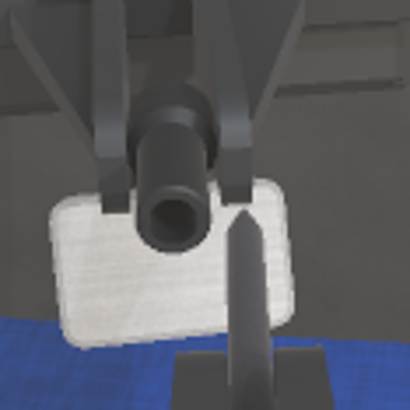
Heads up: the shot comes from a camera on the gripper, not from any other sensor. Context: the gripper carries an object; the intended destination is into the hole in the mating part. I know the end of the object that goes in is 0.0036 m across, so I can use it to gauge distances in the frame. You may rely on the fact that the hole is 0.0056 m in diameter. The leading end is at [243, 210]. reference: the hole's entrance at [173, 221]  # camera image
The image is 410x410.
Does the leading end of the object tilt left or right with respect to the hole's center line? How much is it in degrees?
Right, 2.5°
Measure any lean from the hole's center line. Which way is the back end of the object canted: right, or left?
It's canted left.
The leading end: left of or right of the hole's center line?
Right
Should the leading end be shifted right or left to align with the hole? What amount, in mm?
Left, 7 mm
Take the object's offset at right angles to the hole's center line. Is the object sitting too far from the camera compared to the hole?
No
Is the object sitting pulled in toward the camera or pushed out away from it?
Pulled in toward the camera, 6 mm.
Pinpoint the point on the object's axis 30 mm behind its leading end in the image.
[250, 384]
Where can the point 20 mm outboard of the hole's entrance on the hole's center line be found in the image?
[175, 317]
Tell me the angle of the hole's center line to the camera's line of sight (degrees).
27.0°
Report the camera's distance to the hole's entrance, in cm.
13.5 cm
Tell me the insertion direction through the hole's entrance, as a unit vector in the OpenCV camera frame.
[-0.08, -0.39, 0.92]
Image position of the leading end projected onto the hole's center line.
[174, 271]
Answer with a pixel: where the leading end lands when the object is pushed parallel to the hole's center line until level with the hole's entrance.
[237, 163]
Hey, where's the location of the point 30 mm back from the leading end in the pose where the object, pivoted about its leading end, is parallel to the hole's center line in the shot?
[267, 381]
